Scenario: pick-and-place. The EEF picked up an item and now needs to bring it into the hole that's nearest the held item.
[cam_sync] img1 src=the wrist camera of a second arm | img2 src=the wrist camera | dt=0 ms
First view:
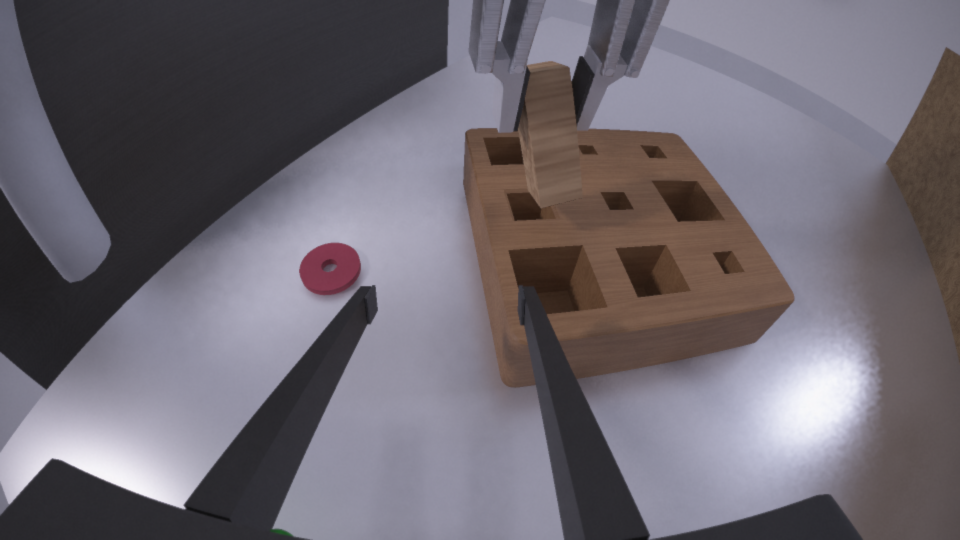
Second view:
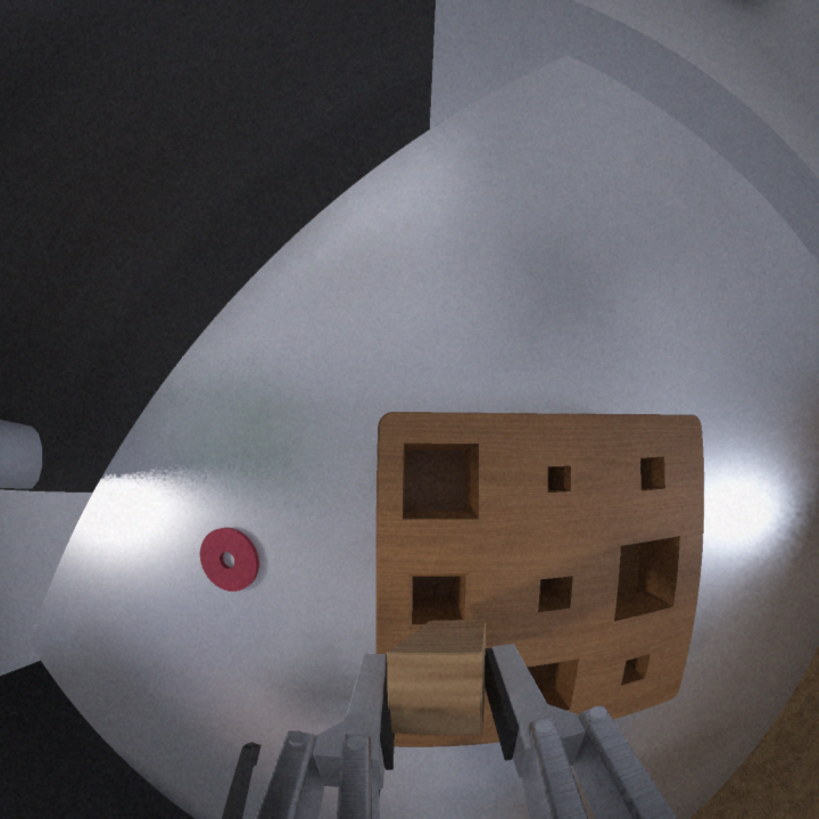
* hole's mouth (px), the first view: (531, 203)
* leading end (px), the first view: (554, 194)
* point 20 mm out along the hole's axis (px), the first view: (535, 179)
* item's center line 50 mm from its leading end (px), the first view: (544, 114)
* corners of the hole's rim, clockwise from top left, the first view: (506, 191), (545, 189), (556, 216), (515, 218)
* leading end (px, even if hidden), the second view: (458, 645)
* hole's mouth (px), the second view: (439, 602)
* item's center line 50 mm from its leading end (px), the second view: (445, 672)
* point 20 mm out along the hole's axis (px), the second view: (442, 616)
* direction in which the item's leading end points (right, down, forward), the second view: [0.21, 0.43, 0.88]
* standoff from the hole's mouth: 20.5 mm
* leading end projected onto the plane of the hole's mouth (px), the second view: (453, 629)
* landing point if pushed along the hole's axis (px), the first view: (548, 219)

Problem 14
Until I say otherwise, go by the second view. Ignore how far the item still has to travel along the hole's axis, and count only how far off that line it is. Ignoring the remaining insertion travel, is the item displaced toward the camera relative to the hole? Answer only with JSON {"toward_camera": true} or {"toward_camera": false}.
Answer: {"toward_camera": false}

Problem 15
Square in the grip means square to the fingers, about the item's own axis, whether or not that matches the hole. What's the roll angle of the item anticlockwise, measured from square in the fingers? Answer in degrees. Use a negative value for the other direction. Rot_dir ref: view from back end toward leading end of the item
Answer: -2

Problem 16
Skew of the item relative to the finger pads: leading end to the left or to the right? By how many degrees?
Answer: right, 11°

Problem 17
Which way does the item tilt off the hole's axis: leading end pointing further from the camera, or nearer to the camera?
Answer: further

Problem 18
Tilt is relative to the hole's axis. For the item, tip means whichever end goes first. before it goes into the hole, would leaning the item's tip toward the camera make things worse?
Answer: no

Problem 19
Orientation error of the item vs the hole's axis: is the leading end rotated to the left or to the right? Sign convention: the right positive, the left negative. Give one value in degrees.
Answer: 8

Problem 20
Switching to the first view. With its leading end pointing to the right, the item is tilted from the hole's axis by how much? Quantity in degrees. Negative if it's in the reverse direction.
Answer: 17
